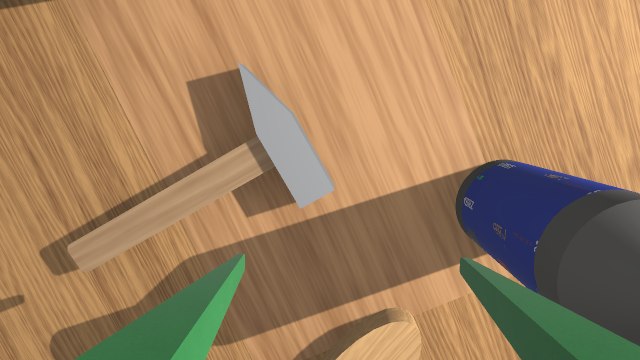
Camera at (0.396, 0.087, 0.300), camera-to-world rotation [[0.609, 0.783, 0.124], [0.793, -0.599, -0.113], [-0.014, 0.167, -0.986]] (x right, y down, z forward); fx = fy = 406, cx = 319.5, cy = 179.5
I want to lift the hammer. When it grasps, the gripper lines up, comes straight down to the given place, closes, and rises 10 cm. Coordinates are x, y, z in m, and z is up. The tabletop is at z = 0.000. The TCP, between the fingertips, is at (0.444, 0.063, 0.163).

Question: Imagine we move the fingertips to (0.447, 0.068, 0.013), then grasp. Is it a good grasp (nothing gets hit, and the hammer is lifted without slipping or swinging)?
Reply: No.

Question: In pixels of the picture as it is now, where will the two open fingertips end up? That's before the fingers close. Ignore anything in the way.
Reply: (294, 183) and (400, 184)

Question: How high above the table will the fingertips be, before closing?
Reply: 0.013 m

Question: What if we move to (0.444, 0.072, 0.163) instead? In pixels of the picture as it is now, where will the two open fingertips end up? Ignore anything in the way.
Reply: (265, 245) and (482, 248)

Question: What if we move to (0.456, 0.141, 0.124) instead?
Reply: (419, 144) and (595, 146)

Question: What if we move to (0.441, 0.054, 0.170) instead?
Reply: (215, 275) and (439, 279)

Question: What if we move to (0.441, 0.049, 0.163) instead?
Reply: (210, 278) and (423, 281)
